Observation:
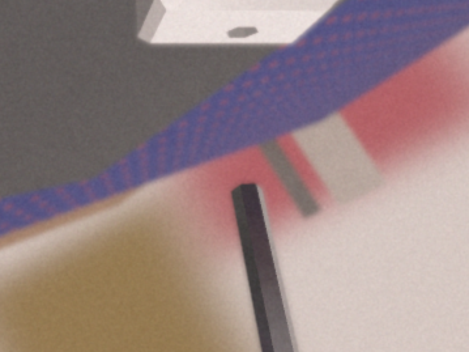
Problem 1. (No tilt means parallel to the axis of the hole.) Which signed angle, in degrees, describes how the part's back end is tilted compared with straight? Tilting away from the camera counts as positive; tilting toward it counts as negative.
-19°
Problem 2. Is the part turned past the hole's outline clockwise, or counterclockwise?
counterclockwise
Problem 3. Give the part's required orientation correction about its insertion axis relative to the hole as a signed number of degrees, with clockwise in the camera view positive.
9°
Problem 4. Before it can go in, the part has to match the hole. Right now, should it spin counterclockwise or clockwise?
clockwise
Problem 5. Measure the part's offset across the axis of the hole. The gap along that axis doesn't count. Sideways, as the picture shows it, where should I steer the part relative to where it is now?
Further right
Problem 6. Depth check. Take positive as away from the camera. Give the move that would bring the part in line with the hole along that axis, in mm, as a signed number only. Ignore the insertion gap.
+3
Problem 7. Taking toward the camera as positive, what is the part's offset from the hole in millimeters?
3 mm
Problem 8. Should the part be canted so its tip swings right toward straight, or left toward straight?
Right
